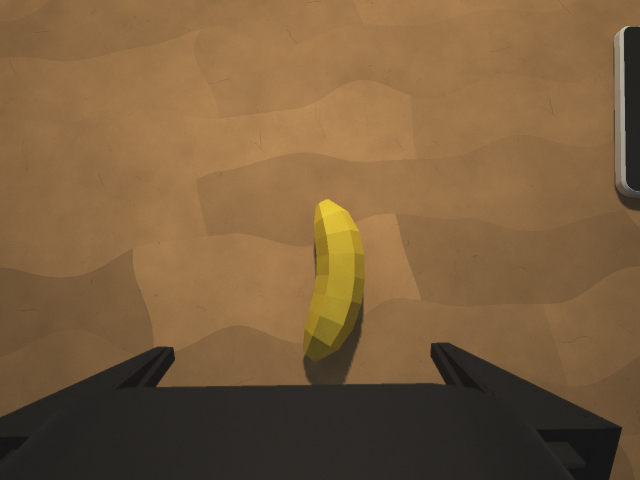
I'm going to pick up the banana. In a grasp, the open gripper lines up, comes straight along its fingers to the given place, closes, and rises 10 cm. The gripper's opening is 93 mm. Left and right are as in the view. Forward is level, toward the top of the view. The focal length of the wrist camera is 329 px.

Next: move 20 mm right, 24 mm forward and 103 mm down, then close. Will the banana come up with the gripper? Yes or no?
Yes

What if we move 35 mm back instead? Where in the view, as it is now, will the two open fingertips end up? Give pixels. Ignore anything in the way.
[166, 460] and [436, 457]

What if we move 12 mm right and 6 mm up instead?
[201, 355] and [469, 351]
